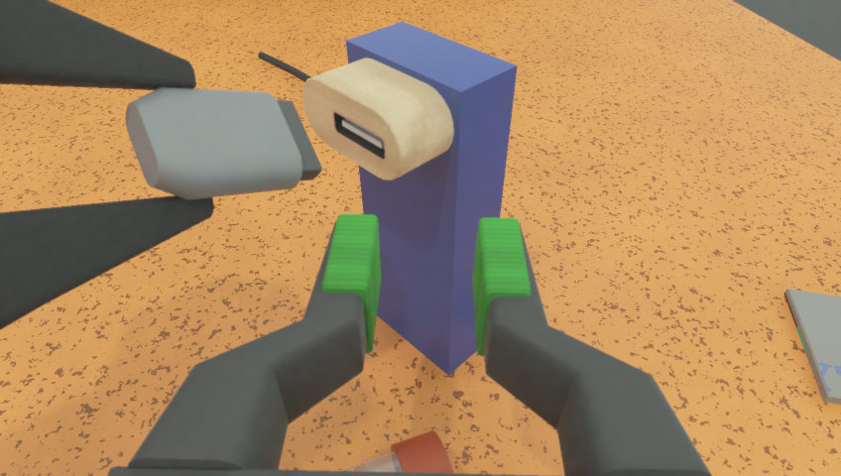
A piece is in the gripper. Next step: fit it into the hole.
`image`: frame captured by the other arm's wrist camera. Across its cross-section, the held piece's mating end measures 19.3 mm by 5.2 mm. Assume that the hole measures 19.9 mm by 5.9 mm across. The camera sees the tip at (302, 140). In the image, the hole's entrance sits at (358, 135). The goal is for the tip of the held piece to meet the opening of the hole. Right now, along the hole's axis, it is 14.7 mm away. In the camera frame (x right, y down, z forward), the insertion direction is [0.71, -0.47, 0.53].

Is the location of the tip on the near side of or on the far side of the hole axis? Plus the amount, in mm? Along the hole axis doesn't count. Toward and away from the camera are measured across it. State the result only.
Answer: 0.5 mm to the near side
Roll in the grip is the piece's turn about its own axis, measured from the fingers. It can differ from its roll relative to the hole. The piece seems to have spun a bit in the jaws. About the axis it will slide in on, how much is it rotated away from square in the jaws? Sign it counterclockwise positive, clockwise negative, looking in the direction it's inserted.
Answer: 28°
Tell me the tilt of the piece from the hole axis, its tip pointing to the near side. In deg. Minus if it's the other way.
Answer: -12
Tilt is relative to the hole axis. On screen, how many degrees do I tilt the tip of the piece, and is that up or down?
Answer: 18°, up
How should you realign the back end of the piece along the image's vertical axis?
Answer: Tilt it down
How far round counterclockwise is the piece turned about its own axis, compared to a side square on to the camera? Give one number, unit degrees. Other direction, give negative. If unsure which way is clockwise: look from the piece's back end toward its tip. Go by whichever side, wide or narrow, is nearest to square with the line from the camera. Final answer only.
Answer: +33
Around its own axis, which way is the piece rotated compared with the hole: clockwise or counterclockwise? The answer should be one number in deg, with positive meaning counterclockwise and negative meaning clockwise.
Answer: -35
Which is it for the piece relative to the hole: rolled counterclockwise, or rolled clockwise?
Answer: Clockwise
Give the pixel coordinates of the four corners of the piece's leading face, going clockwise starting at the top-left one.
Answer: (292, 99), (323, 169), (313, 181), (282, 112)
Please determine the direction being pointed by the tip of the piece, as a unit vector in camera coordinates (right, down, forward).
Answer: [0.66, -0.16, 0.73]
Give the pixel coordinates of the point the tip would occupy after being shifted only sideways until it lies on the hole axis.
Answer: (310, 157)
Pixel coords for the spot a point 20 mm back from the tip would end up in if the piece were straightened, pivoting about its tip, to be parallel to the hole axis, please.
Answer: (224, 174)
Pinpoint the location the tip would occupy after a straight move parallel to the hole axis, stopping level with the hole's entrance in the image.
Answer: (351, 118)
